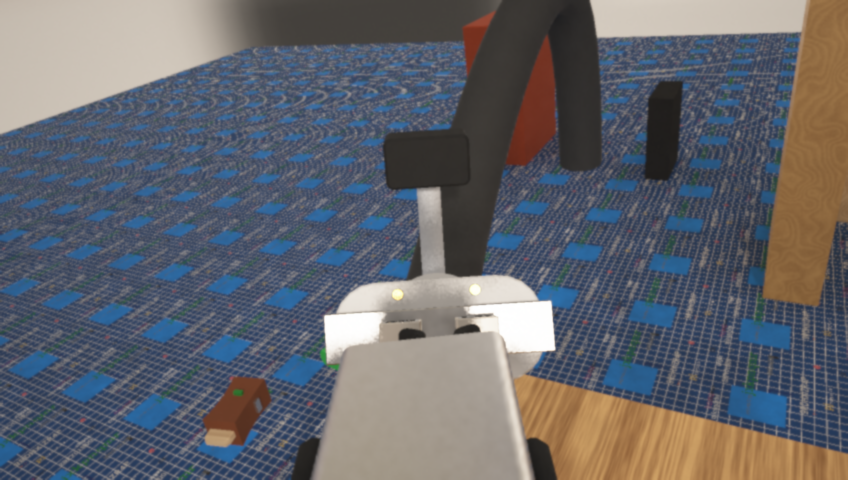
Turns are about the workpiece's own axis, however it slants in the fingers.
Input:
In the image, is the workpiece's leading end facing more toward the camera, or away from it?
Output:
away

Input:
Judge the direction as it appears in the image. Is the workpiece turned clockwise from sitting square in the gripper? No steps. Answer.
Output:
no
